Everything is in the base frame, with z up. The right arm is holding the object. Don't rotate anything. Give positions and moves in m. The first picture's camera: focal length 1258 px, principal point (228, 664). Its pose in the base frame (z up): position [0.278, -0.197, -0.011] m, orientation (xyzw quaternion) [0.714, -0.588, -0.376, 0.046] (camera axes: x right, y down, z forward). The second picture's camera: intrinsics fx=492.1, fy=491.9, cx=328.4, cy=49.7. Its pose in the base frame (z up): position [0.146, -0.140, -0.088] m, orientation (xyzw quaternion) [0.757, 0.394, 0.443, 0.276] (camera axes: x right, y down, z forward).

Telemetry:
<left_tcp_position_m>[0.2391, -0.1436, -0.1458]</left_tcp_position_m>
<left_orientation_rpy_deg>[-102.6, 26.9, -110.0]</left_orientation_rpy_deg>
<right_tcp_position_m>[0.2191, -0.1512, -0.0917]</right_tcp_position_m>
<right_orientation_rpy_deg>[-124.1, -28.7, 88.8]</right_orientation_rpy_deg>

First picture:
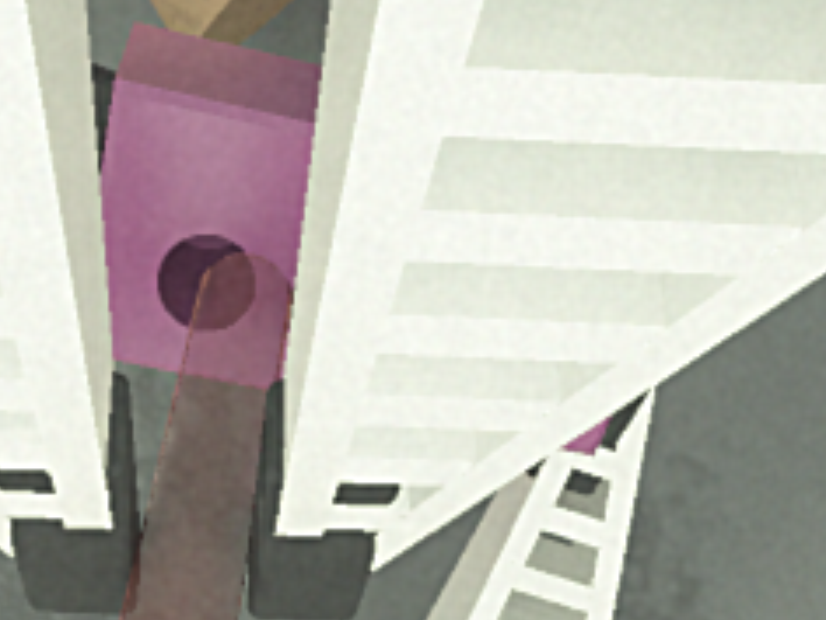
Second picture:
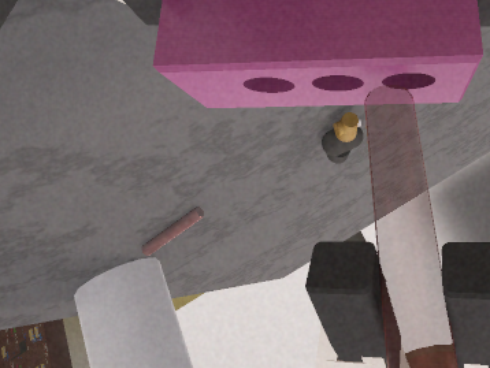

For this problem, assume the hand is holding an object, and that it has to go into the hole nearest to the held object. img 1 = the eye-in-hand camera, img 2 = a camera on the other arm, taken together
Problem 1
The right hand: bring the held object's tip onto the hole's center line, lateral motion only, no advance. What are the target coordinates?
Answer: [0.2186, -0.1477, -0.0898]
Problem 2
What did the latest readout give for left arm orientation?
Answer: [-102.6, 26.9, -110.0]
